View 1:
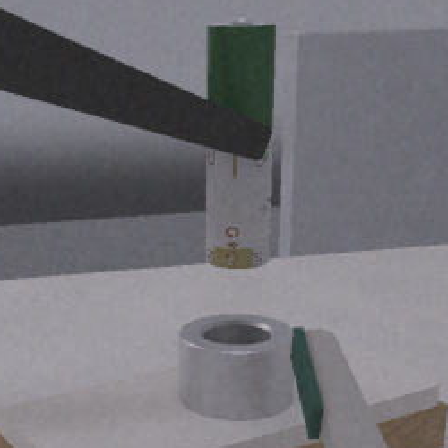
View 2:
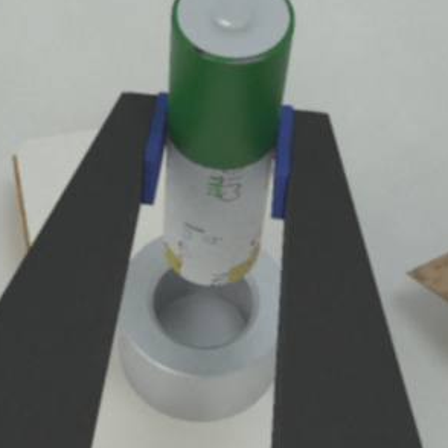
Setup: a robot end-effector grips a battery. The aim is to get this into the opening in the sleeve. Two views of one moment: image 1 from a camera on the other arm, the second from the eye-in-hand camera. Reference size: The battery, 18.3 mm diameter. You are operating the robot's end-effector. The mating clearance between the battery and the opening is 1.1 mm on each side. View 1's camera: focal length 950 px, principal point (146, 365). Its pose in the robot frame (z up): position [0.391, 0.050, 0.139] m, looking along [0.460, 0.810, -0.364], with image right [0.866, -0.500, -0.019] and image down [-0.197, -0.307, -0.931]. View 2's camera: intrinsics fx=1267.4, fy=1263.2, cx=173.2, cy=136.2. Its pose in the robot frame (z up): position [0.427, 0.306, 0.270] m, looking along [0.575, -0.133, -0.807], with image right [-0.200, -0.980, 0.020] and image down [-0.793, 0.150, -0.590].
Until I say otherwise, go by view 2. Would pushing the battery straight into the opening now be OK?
Yes. It's lined up and straight, so slide it straight in.
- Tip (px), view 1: (237, 261)
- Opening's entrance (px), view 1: (237, 331)
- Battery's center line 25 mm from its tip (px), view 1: (238, 175)
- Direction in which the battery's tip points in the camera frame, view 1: [0.02, 0.93, 0.37]
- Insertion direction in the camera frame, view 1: [0.02, 0.93, 0.36]
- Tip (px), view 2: (211, 244)
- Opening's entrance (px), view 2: (203, 298)
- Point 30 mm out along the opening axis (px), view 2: (209, 219)
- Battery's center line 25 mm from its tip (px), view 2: (218, 168)
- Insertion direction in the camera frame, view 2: [-0.02, 0.59, 0.81]
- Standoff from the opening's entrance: 2.21 cm
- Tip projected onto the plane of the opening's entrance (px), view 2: (206, 301)
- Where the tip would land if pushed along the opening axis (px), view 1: (236, 332)
